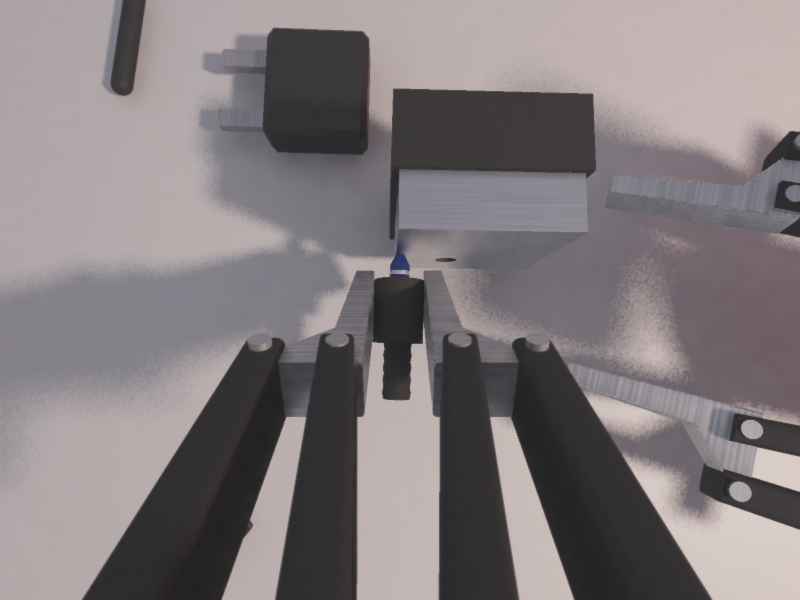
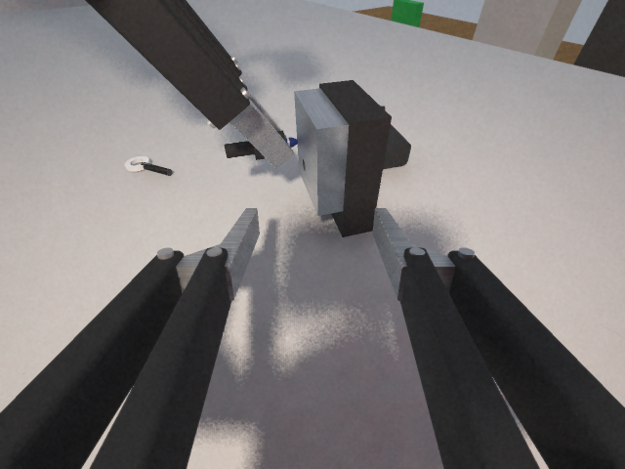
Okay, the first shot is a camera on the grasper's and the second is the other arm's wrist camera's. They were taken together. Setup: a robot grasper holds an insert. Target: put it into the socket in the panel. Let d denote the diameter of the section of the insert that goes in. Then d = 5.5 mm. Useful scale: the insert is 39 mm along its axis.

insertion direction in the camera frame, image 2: [0.96, -0.20, 0.18]
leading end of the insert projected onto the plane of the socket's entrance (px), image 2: [297, 141]
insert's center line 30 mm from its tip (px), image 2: [243, 148]
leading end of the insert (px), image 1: [400, 254]
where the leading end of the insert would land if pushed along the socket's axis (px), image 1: [400, 254]
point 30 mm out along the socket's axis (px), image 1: [446, 362]
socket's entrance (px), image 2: [303, 165]
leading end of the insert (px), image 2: [297, 141]
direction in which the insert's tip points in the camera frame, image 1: [0.03, -0.99, 0.11]
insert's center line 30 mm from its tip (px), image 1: [397, 363]
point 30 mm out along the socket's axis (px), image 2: [248, 174]
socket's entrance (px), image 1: [445, 260]
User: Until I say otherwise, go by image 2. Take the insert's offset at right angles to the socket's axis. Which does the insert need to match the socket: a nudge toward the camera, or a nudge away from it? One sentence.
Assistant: It needs a nudge toward the camera.
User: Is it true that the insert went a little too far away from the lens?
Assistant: Yes
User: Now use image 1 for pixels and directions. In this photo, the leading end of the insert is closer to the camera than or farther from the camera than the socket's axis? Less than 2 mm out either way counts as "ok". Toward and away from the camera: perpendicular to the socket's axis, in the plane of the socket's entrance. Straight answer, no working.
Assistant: closer
